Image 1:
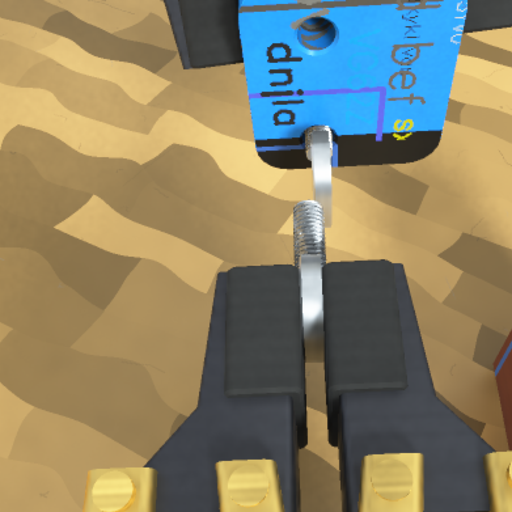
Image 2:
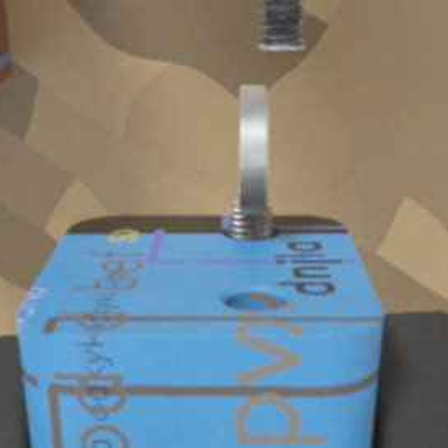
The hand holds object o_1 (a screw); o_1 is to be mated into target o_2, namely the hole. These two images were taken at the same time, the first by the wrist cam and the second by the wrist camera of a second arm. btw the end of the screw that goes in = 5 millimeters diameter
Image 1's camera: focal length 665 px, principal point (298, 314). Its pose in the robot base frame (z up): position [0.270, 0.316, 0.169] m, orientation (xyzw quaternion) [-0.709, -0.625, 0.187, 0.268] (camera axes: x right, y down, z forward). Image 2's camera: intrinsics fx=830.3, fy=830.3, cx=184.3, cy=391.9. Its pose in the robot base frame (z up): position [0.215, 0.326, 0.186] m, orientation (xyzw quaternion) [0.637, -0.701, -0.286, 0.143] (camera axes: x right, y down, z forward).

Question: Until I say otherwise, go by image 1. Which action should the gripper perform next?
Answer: Shift the screw 2.8 mm to the right and 15.4 mm nearer to the camera. Then push it straight in.
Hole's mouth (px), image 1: (316, 36)
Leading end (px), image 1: (308, 208)
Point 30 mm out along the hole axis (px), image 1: (326, 189)
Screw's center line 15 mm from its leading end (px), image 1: (311, 290)
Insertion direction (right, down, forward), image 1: [-0.03, -0.87, 0.49]
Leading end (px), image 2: (281, 48)
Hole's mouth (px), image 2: (255, 297)
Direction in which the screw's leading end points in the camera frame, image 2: [0.01, 0.90, 0.45]
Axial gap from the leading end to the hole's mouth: 20.9 mm
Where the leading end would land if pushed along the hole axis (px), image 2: (274, 248)
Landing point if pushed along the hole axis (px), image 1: (303, 113)

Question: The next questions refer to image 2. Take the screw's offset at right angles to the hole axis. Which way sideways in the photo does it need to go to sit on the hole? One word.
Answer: left

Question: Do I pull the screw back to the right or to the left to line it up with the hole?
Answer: left

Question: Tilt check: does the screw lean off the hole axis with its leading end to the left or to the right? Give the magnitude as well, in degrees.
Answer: 0.5° left
